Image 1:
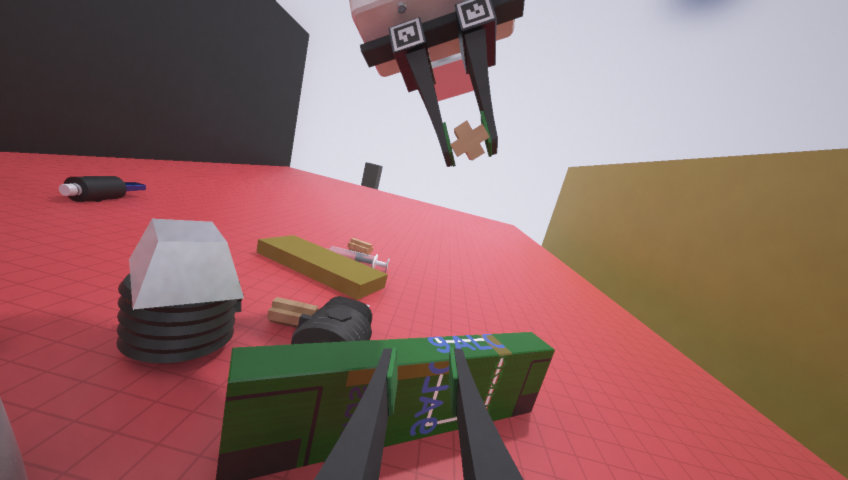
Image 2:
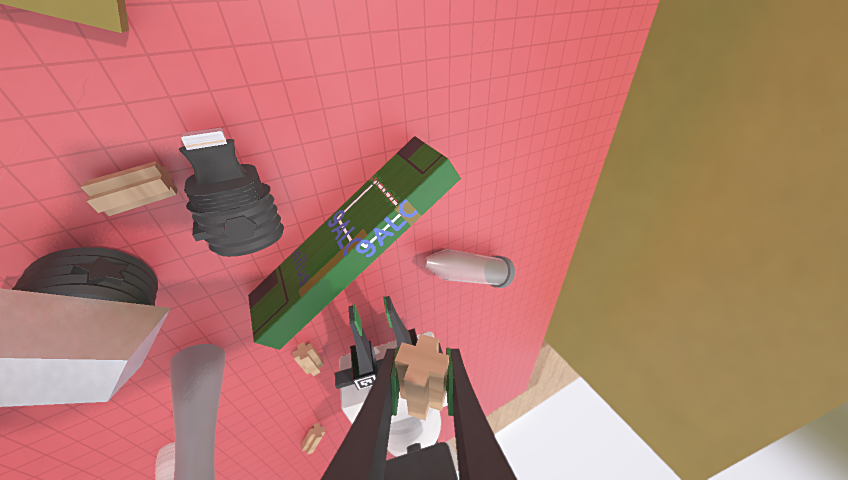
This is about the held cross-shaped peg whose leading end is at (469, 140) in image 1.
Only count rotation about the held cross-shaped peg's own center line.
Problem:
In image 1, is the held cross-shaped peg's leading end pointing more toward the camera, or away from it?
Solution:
Toward

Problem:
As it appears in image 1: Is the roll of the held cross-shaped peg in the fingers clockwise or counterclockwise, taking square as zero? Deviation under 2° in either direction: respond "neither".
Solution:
Counterclockwise

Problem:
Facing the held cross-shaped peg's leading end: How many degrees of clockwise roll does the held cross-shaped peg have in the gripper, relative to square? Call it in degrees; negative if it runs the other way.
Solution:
-16.7

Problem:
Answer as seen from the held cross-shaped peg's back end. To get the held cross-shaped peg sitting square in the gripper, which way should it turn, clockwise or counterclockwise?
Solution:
Counterclockwise

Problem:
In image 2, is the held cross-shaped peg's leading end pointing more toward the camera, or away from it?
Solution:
Away

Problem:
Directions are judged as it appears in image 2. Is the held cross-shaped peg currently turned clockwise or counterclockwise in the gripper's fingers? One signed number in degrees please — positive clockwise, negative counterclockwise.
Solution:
16.7
